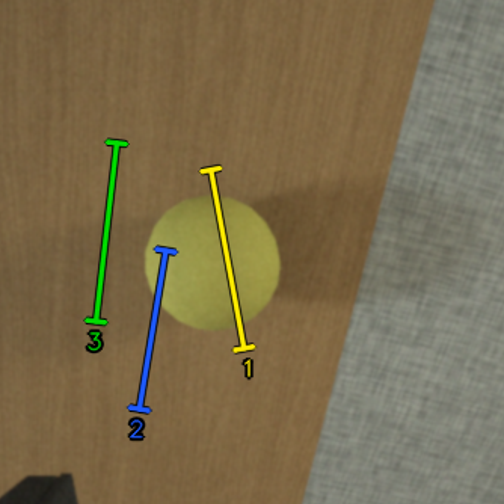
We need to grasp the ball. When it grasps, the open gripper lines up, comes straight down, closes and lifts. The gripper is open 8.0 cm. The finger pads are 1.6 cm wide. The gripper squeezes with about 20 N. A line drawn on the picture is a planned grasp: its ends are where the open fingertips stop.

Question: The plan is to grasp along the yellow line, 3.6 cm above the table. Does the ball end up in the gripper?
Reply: Yes
